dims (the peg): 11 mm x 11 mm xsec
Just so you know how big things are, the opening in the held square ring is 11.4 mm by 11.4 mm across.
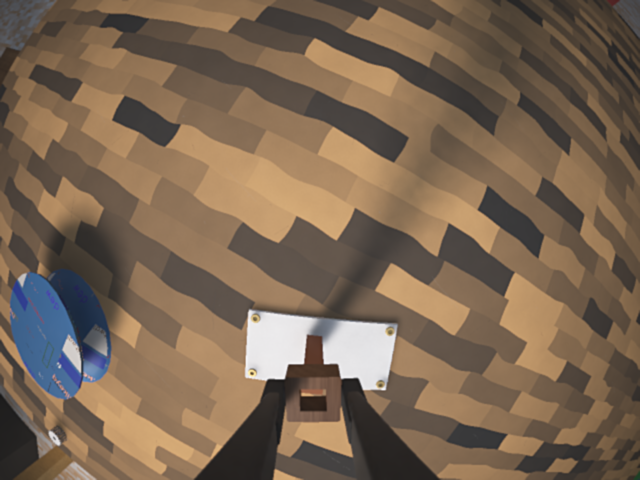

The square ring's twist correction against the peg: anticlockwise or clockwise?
The twist correction is clockwise.

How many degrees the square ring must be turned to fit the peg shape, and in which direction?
7° clockwise

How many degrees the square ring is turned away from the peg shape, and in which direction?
7° counterclockwise

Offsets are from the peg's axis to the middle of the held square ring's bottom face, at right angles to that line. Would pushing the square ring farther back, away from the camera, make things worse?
No

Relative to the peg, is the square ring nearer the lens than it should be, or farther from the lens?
Nearer
